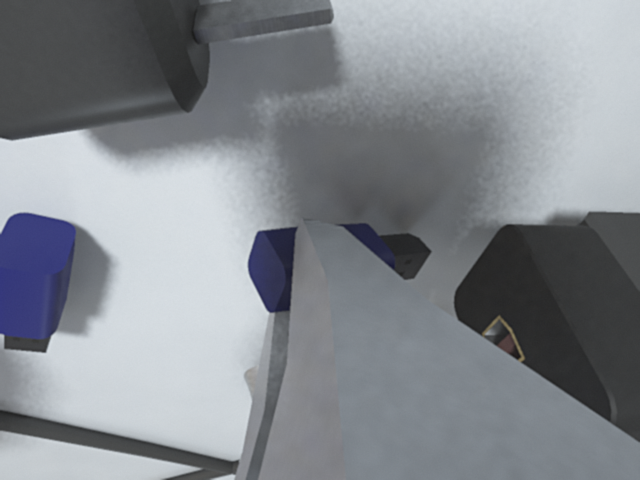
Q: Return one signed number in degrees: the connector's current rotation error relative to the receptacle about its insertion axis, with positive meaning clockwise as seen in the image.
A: -8
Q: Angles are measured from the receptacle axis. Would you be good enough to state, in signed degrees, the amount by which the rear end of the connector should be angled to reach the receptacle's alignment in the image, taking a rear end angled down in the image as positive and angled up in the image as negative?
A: -7°
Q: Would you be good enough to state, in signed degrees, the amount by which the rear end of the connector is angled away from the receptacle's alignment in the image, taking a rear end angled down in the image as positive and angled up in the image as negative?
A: +7°
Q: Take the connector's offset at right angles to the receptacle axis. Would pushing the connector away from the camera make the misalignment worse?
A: Yes
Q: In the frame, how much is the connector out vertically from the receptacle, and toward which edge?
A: 18.3 mm, toward the top edge
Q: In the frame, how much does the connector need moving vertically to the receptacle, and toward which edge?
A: 18.3 mm, toward the bottom edge
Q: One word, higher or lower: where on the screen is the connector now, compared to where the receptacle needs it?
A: higher
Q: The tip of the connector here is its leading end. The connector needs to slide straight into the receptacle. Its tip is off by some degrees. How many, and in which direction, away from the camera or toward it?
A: 22 degrees, away from the camera.
